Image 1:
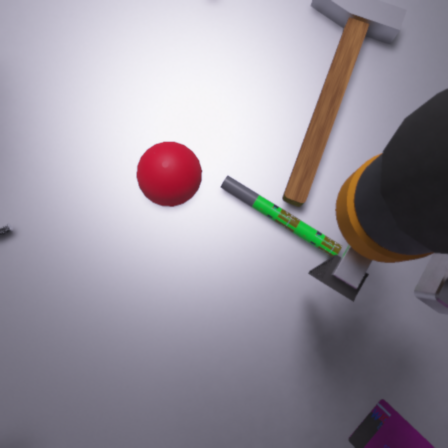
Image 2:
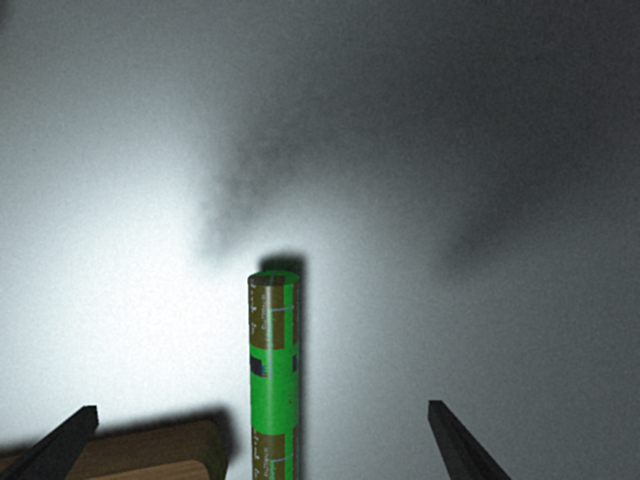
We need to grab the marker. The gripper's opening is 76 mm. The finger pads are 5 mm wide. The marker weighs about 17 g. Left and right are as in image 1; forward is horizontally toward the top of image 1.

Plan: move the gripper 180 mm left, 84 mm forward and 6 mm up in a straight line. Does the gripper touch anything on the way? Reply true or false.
false
